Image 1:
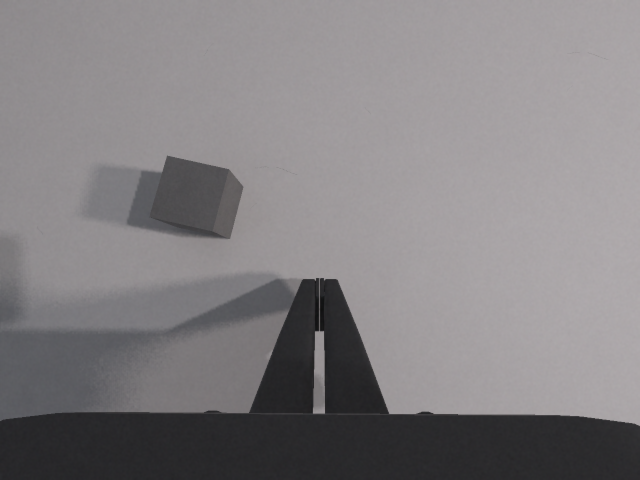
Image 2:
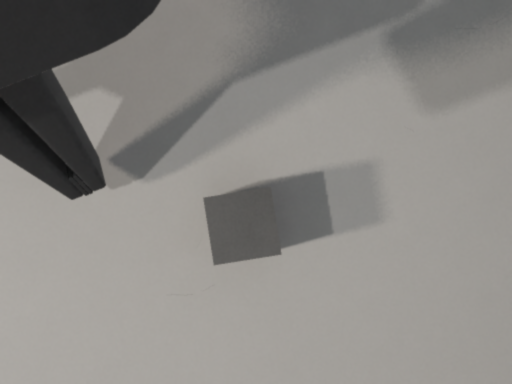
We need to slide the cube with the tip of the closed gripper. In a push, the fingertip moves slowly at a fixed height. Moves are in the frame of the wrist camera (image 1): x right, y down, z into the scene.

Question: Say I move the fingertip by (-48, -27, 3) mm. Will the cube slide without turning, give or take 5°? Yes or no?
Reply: No

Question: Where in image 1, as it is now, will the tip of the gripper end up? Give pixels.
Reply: (206, 229)

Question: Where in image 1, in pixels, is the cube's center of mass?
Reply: (200, 200)

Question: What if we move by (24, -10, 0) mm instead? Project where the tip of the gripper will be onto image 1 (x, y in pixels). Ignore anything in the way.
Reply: (378, 269)

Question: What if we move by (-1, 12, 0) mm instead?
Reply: (317, 323)

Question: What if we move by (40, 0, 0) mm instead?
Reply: (417, 294)
